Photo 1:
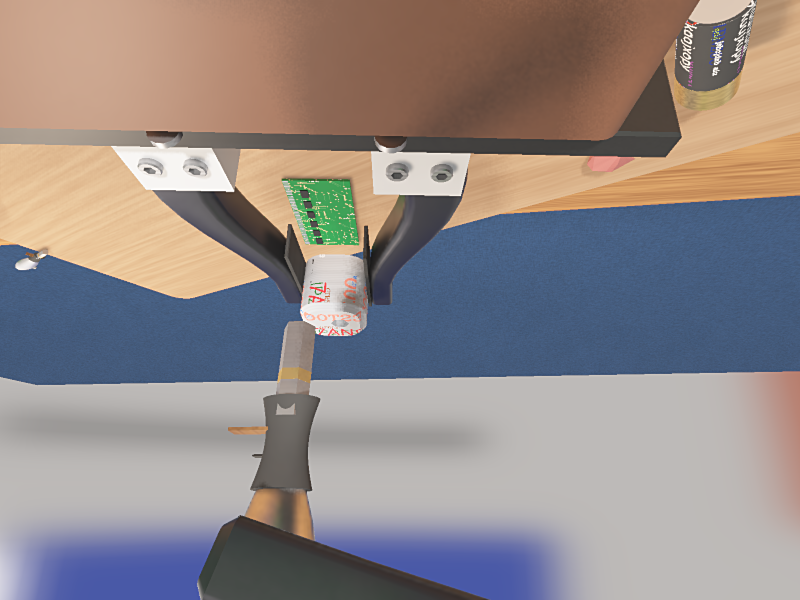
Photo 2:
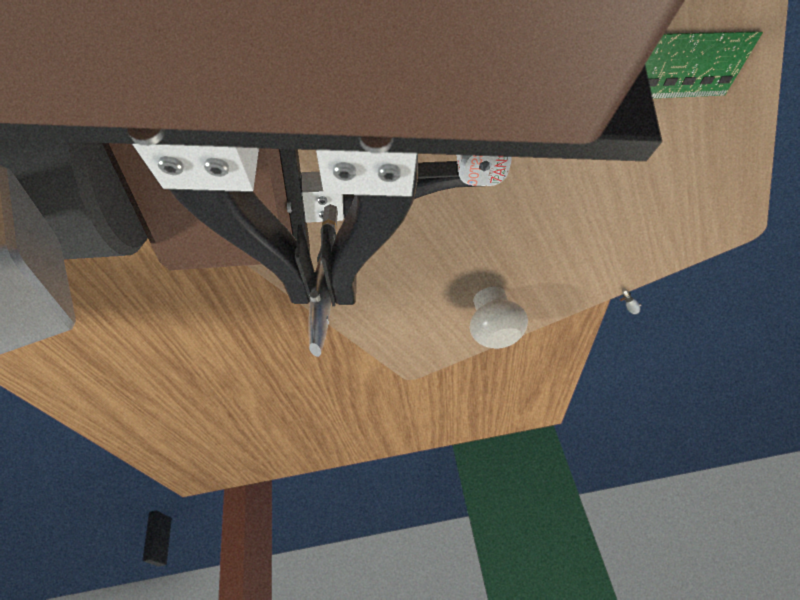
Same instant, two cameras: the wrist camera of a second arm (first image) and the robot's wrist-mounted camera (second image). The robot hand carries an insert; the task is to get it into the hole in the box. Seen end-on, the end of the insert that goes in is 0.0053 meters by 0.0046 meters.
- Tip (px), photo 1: (300, 326)
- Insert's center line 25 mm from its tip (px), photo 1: (281, 487)
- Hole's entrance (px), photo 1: (340, 323)
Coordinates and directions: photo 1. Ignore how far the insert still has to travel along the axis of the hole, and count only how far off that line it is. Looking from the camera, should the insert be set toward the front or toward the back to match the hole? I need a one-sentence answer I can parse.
It should be set toward the back.
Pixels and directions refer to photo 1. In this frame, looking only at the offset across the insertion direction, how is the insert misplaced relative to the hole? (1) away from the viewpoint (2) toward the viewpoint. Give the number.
2
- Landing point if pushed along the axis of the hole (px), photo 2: (337, 158)
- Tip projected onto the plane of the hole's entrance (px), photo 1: (316, 189)
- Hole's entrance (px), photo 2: (485, 166)
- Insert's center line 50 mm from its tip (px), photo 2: (318, 323)
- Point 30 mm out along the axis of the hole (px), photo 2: (494, 217)
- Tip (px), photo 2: (331, 209)
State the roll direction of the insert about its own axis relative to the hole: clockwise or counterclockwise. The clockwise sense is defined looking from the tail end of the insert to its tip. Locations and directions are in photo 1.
Counterclockwise
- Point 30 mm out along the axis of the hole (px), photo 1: (332, 424)
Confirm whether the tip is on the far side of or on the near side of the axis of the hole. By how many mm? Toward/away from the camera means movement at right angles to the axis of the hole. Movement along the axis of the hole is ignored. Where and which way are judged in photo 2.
Near side, 7 mm
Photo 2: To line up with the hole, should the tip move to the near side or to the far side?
Far side
